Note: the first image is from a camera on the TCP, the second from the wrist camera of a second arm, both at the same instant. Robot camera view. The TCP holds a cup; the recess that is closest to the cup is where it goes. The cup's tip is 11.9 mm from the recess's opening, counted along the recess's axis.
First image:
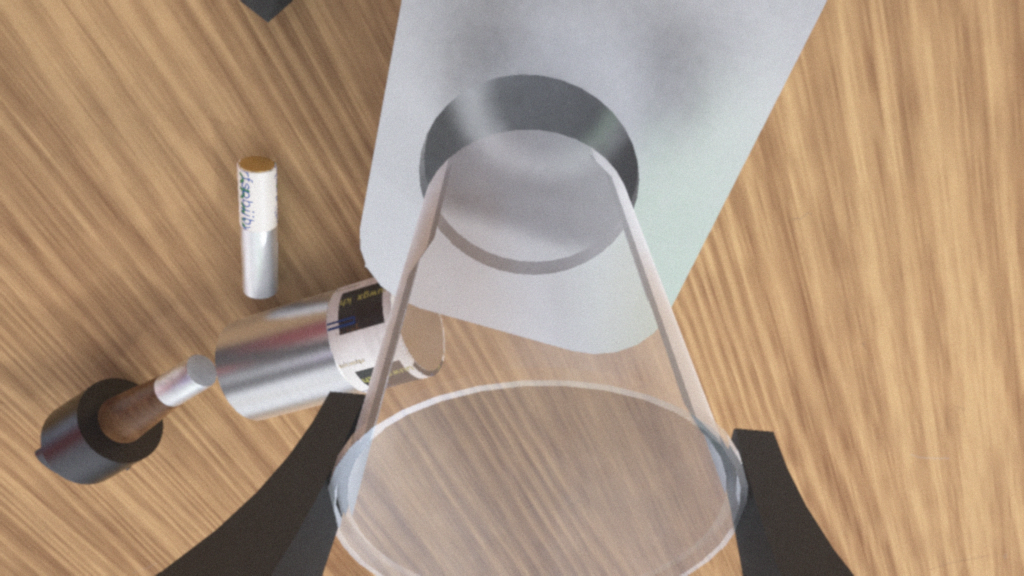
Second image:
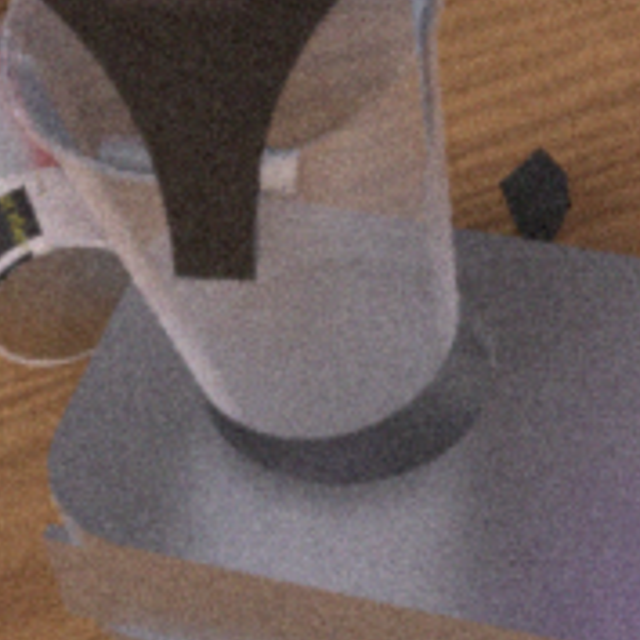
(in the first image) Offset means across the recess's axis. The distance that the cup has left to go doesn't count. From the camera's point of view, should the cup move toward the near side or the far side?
Toward the near side.

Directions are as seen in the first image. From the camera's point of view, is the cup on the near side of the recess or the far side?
The far side.

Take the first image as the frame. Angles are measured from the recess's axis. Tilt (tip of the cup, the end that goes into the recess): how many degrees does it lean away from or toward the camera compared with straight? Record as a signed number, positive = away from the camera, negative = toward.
-6°

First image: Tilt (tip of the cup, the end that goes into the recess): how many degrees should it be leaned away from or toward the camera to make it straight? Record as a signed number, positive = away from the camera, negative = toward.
6°

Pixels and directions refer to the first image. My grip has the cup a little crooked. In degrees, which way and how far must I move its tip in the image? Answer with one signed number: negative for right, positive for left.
-7°
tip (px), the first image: (525, 221)
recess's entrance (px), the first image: (527, 183)
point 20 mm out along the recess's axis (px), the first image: (520, 226)
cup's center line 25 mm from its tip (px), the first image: (528, 298)
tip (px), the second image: (321, 320)
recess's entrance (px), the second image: (347, 364)
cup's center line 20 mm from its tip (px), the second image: (297, 246)
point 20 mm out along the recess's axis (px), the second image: (339, 283)
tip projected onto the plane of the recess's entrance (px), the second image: (326, 367)
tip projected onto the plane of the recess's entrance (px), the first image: (530, 196)
